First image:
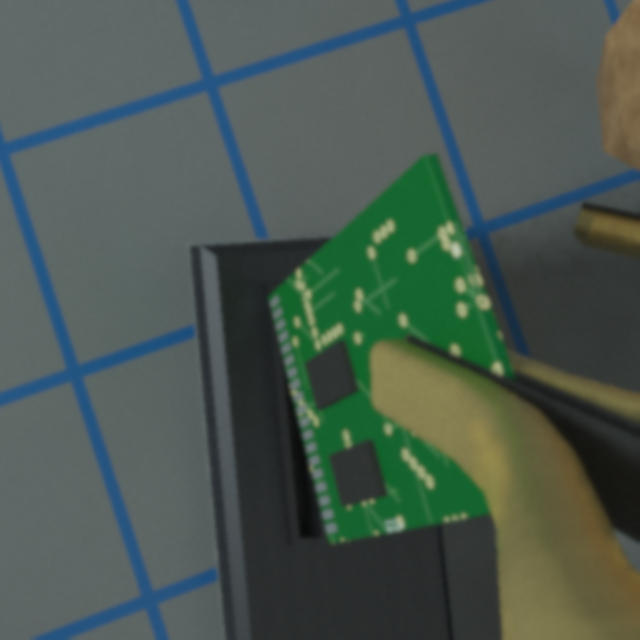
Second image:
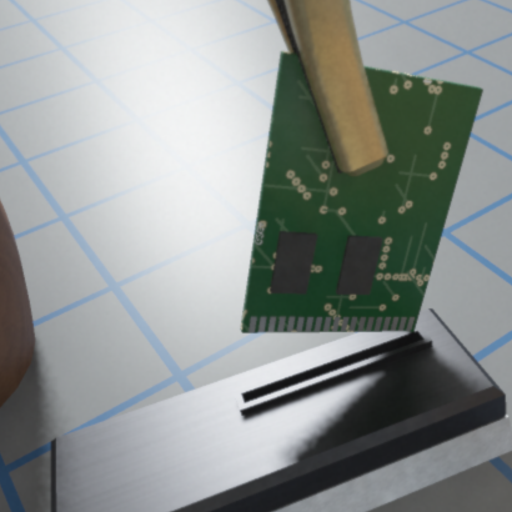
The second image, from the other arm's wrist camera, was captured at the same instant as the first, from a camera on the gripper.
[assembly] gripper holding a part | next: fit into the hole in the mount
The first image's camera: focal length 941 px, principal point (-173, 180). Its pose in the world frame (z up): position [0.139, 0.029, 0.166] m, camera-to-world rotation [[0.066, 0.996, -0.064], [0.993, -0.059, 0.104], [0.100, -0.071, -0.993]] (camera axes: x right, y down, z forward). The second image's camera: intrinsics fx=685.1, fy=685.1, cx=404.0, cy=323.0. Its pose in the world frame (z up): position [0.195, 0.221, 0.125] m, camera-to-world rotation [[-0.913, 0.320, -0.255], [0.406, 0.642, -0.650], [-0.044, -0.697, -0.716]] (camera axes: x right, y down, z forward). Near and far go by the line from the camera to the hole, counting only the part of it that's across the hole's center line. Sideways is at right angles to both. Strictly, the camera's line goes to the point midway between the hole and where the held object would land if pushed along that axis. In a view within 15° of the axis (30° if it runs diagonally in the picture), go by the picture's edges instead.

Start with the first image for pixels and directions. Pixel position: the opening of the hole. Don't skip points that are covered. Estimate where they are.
(298, 413)
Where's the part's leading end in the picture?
(301, 413)
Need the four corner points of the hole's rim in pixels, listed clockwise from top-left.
(275, 290), (297, 289), (322, 537), (299, 538)
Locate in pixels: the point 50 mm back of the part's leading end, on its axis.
(464, 325)
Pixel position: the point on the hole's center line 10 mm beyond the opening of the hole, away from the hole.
(325, 424)
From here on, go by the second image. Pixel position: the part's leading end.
(332, 330)
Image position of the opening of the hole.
(334, 365)
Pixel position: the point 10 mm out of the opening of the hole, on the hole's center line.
(326, 329)
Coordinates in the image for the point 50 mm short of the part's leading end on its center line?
(383, 98)
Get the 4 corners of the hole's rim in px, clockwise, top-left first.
(240, 393), (417, 330), (424, 339), (244, 403)
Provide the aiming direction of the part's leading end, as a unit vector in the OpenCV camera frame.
[-0.24, 0.85, 0.46]
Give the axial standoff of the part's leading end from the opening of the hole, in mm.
7.4 mm
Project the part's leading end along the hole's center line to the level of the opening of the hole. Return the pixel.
(337, 357)
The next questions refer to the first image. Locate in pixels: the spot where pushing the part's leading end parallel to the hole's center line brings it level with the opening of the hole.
(283, 404)
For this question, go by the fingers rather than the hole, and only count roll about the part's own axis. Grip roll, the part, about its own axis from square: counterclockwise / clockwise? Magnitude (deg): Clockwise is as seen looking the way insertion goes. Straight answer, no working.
counterclockwise, 0.2 degrees
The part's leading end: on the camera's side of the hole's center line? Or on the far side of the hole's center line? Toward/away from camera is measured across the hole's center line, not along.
camera's side
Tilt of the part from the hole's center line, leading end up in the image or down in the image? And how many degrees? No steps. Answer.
down, 19.4 degrees
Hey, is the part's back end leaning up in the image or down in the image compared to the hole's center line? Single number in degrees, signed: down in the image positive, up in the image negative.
-19.4
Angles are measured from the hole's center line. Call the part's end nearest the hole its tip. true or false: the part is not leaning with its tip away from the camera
false
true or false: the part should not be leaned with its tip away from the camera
true
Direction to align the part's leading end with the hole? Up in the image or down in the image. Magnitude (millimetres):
down, 0.2 mm
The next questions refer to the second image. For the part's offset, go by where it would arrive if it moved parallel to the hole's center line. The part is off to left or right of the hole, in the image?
Right
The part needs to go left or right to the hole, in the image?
Left
